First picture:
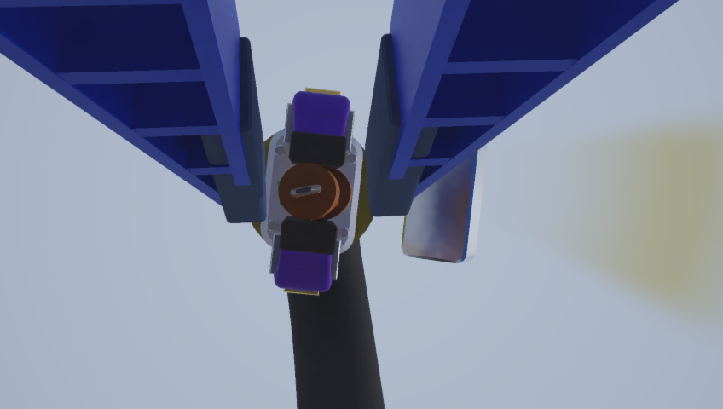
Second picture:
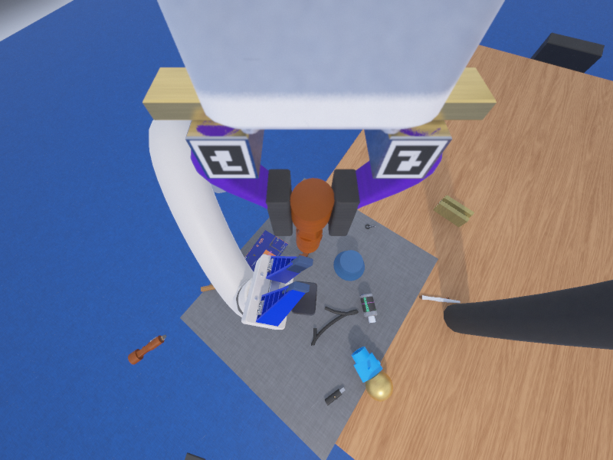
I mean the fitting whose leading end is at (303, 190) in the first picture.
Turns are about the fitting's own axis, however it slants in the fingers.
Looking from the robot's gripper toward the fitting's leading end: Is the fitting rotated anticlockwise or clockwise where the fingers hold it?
Clockwise
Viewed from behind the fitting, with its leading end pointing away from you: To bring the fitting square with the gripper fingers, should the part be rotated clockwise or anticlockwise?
Anticlockwise
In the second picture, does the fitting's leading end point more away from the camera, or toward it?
Away
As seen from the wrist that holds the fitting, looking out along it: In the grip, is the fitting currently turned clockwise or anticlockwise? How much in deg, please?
Clockwise, 18°
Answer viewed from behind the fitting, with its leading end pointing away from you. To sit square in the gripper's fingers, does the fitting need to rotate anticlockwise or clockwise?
Anticlockwise
